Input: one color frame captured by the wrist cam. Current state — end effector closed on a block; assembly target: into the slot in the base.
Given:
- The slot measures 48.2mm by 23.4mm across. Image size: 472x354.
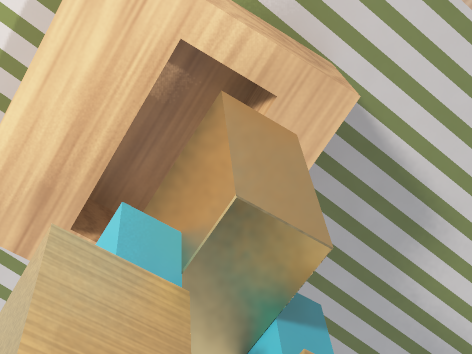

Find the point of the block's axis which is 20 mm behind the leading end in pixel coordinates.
[204, 247]

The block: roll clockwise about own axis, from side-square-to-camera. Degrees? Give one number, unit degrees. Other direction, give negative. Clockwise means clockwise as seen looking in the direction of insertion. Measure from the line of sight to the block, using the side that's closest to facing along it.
35

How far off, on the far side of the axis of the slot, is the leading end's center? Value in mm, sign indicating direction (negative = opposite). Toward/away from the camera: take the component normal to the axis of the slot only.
3.0

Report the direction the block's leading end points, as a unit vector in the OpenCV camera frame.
[0.00, -0.54, 0.84]

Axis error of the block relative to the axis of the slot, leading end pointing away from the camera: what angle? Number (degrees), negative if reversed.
-4

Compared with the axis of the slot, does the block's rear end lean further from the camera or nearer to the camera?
Further

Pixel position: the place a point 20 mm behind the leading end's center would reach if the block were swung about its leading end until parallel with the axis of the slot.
[208, 239]

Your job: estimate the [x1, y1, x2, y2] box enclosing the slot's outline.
[70, 38, 277, 274]

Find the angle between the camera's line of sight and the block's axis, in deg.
27

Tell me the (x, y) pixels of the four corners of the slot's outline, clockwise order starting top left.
[180, 38], [277, 96], [160, 274], [70, 229]

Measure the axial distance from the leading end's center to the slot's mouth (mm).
12.8

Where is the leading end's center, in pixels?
[201, 197]
